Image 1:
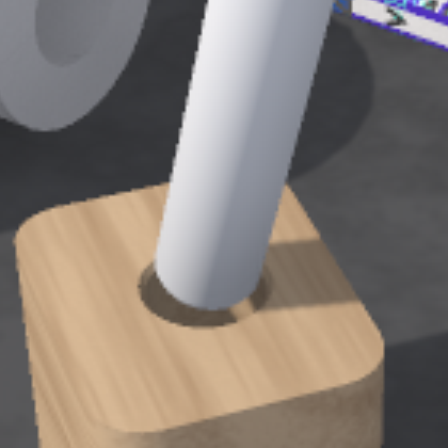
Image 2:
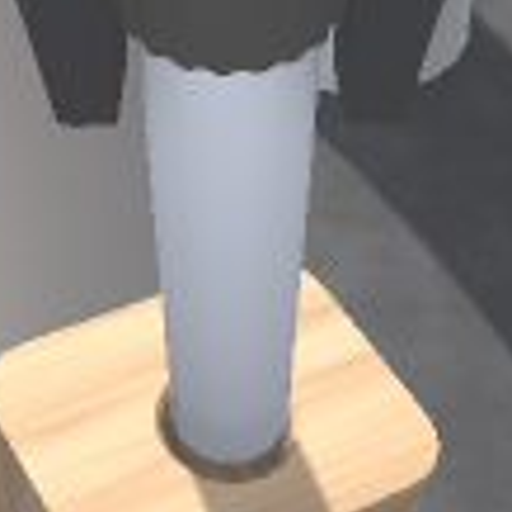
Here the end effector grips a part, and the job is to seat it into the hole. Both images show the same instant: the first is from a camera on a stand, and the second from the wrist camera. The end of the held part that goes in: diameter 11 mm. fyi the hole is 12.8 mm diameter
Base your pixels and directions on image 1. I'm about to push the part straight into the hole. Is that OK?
Not yet. Swing the part's top 10.7° left and 10.2° to the far side, pivoting on its bottom. Then guide it straight in.
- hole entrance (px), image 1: (206, 284)
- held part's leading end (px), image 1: (205, 273)
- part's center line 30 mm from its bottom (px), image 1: (256, 60)
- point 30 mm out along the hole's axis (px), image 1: (194, 36)
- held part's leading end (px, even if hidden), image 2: (230, 413)
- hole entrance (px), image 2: (227, 422)
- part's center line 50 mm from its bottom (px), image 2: (230, 70)
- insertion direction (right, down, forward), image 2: [-0.13, 0.64, 0.76]
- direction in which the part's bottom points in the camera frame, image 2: [0.00, 0.45, 0.89]
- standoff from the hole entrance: 1.4 mm
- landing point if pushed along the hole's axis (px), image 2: (228, 422)
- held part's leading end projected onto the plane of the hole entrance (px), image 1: (206, 284)
